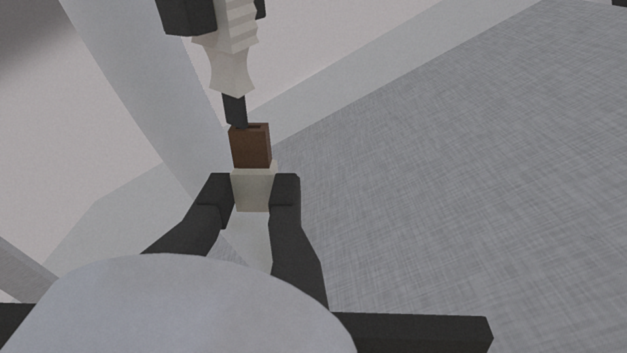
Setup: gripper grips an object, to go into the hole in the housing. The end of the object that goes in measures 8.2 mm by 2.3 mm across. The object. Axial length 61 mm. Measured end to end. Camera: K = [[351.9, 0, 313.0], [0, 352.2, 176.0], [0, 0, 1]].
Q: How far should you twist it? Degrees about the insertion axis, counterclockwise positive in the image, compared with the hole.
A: +30
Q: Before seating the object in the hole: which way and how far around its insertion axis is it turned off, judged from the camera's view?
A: clockwise 30°
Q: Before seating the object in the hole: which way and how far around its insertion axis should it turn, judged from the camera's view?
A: counterclockwise 30°
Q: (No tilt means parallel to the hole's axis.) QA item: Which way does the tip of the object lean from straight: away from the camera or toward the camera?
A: The tip leans 7° away from the camera.
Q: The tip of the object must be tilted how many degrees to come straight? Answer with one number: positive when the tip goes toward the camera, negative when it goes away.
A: +7°
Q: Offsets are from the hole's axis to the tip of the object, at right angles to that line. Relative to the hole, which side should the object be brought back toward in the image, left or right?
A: Right
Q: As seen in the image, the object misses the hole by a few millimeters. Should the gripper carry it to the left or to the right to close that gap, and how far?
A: To the right, 3.6 mm
